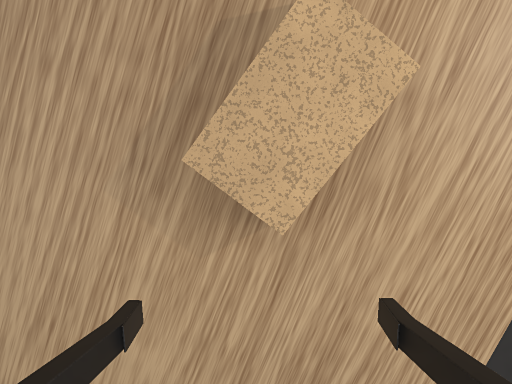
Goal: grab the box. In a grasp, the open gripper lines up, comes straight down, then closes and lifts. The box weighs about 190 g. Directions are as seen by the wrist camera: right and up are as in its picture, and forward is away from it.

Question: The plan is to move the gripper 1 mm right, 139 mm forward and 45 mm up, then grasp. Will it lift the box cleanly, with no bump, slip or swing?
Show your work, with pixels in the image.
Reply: Open fingertips: (199, 202) and (318, 200)
Their height above the table: 17 mm
Way in: clear.
The fingers overlap it by 27 mm from their tips.
They meet a corner or a slope.
That's too steep for friction to hold.
Answer: No
